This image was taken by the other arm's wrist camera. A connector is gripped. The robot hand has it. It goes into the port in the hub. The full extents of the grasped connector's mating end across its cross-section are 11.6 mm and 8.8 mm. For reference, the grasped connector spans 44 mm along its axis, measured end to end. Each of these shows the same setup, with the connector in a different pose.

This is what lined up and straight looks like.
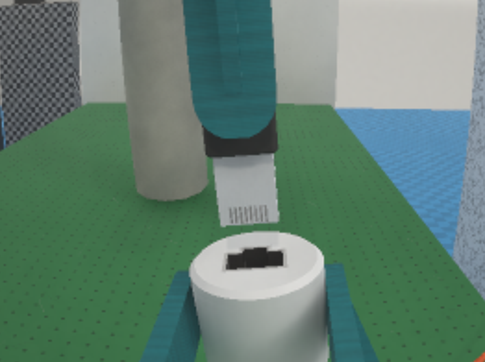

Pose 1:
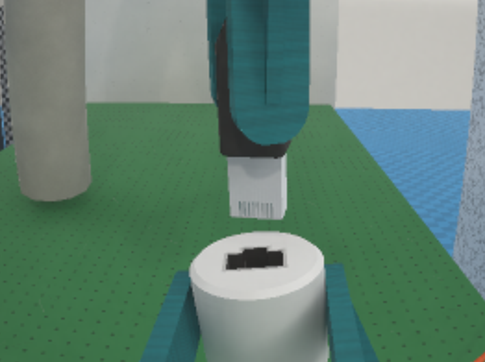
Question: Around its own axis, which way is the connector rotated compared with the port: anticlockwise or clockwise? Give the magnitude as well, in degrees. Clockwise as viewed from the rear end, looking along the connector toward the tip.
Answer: clockwise, 11°
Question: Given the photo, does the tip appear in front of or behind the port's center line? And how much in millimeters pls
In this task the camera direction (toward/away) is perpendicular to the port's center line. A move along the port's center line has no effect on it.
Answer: behind, 9.6 mm
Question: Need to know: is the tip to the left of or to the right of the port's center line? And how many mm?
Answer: right, 2.1 mm
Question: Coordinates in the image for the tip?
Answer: [259, 212]

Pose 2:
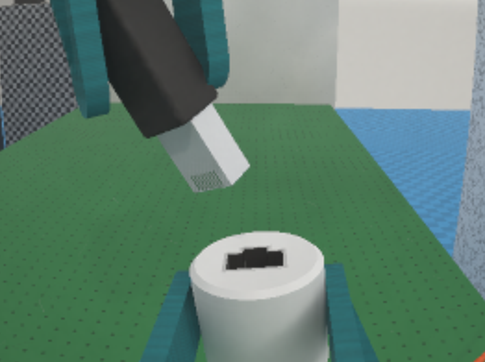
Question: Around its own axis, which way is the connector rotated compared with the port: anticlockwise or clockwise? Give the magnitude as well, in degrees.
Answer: clockwise, 35°
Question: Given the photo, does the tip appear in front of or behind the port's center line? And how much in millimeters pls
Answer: behind, 0.9 mm
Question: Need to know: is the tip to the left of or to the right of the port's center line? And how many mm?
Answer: left, 4.8 mm
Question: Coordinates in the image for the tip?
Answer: [222, 180]

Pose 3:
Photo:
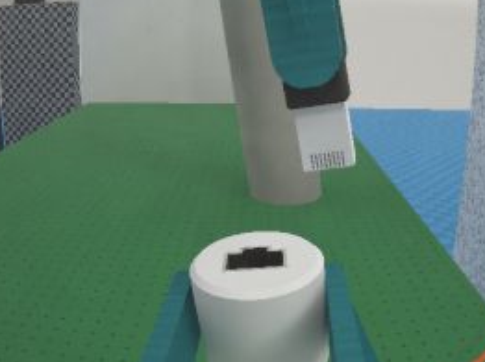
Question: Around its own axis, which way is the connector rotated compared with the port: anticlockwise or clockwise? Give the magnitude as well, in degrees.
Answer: clockwise, 12°
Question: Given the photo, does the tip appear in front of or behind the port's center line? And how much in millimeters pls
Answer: behind, 16.0 mm
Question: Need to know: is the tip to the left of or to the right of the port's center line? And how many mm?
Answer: right, 18.3 mm
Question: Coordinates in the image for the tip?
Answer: [330, 165]

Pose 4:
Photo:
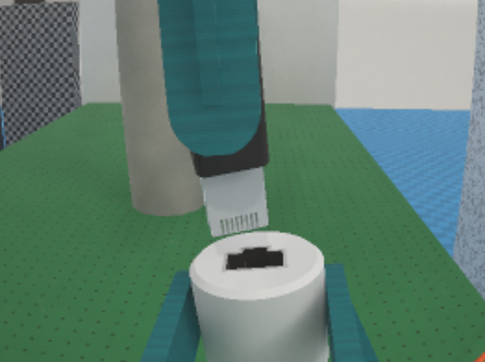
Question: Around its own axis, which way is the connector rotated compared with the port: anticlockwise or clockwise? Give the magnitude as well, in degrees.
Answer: anticlockwise, 14°
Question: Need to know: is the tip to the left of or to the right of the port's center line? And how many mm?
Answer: left, 2.7 mm
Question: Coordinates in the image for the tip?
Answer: [237, 223]

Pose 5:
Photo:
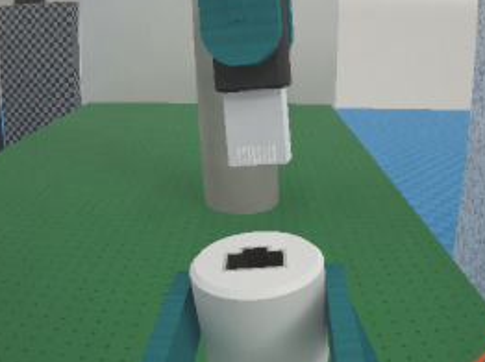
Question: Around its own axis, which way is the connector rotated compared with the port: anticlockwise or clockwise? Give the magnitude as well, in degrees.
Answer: clockwise, 10°
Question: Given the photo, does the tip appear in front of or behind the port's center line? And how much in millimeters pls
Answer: behind, 2.3 mm
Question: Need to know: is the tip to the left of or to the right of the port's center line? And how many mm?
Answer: right, 3.3 mm
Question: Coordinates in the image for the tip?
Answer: [261, 163]

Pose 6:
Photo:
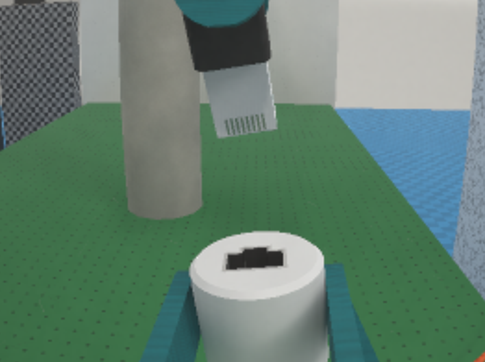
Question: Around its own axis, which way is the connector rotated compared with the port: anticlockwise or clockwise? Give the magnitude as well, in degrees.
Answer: 0°
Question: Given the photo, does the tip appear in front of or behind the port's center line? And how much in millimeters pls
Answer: behind, 1.8 mm
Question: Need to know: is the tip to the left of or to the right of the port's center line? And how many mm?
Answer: right, 1.3 mm
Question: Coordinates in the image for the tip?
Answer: [247, 126]

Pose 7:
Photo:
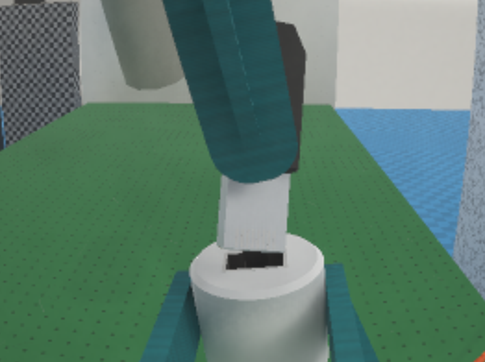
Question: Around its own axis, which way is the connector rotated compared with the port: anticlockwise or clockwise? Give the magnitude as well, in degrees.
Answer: anticlockwise, 17°
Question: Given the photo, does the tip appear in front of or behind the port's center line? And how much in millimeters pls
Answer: in front, 10.2 mm
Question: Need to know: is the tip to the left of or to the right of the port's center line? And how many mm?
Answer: left, 0.7 mm
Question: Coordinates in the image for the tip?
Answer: [250, 249]
